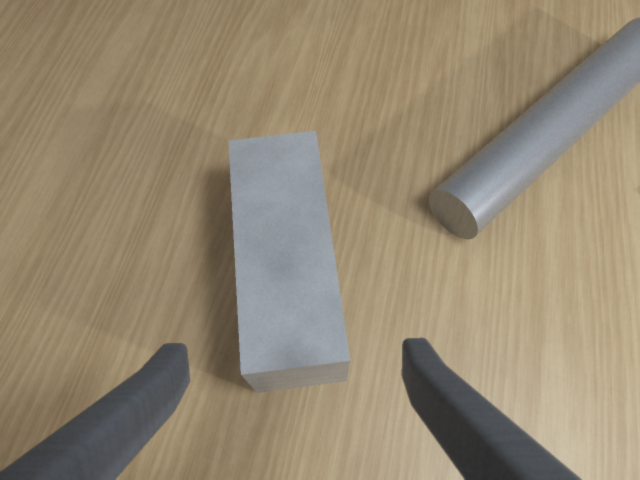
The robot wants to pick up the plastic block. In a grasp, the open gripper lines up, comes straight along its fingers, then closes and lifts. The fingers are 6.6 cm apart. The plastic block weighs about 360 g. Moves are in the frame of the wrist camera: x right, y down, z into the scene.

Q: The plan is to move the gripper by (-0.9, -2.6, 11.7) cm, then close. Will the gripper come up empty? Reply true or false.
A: false

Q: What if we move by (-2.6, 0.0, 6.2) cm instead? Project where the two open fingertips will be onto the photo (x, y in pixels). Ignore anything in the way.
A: (167, 328) and (318, 325)

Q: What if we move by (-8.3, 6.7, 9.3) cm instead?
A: (71, 452) and (203, 449)

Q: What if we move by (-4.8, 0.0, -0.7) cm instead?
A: (20, 370) and (243, 366)

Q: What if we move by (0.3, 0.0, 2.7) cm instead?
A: (217, 345) and (398, 341)
